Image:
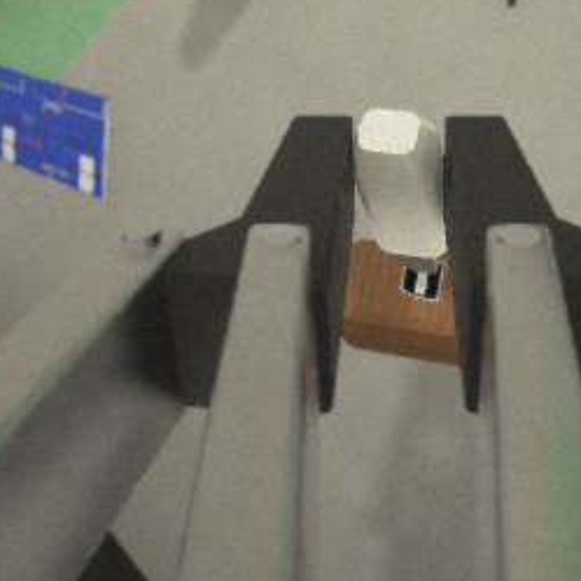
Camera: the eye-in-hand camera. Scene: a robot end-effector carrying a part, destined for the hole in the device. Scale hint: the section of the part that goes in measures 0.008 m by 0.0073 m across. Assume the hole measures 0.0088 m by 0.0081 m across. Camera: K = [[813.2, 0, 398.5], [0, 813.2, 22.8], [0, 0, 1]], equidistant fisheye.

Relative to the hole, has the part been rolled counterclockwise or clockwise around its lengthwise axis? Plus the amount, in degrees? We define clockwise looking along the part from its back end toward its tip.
0°
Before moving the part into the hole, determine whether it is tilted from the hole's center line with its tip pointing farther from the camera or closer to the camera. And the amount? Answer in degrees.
Closer, 1°
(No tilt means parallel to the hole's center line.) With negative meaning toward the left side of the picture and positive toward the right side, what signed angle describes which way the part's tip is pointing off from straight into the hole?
+7°
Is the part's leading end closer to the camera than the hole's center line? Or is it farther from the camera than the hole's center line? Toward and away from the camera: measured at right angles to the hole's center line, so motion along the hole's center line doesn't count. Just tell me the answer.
Closer
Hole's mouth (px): (421, 278)
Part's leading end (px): (421, 253)
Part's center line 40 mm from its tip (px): (395, 157)
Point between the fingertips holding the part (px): (399, 168)
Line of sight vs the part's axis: 23°
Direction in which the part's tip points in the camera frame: [0.12, 0.61, 0.78]
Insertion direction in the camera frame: [0.00, 0.60, 0.80]
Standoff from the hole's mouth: 25 mm
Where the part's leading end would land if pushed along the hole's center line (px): (418, 292)
